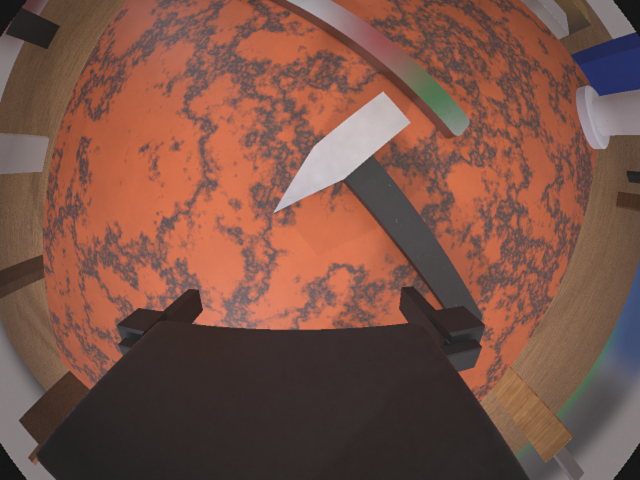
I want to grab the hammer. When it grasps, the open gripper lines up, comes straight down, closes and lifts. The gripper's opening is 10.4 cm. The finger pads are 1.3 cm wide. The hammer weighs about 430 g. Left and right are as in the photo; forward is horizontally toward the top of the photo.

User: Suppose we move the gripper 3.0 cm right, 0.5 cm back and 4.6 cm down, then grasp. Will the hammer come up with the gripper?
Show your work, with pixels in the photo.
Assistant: Open fingertips: (270, 278) and (415, 273)
Their height above the table: 0.9 cm
Way in: a finger hits the hammer at (426, 281).
Answer: No.

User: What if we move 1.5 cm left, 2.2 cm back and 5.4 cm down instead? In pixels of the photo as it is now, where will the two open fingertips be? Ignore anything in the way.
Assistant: (219, 294) and (353, 293)

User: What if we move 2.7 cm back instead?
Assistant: (210, 339) and (392, 339)
